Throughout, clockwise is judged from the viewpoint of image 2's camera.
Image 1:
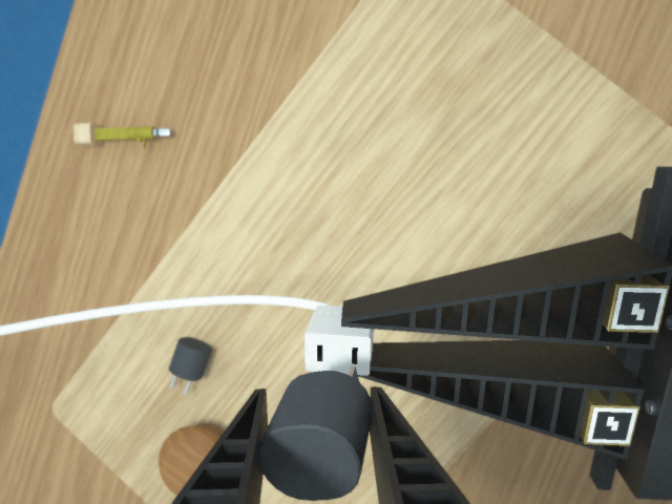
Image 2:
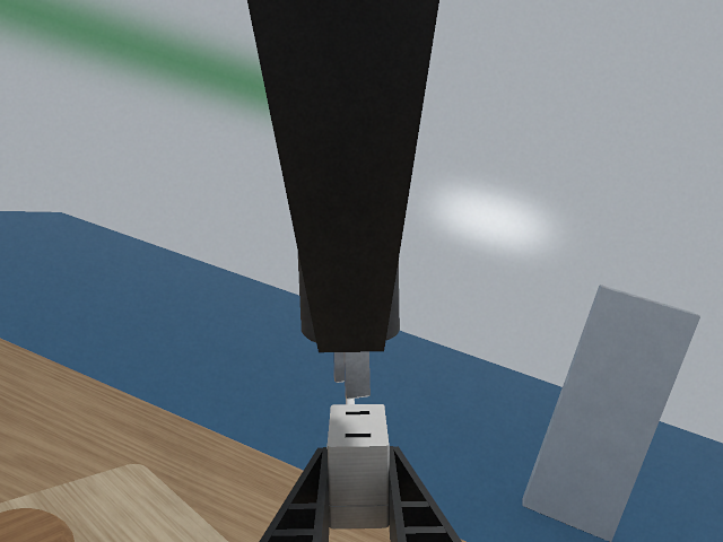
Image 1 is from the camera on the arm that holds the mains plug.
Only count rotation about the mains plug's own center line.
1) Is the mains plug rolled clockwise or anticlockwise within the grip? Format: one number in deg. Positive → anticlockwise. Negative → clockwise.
15
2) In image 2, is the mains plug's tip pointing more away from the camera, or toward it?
Away
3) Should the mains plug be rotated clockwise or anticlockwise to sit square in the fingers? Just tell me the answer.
Clockwise
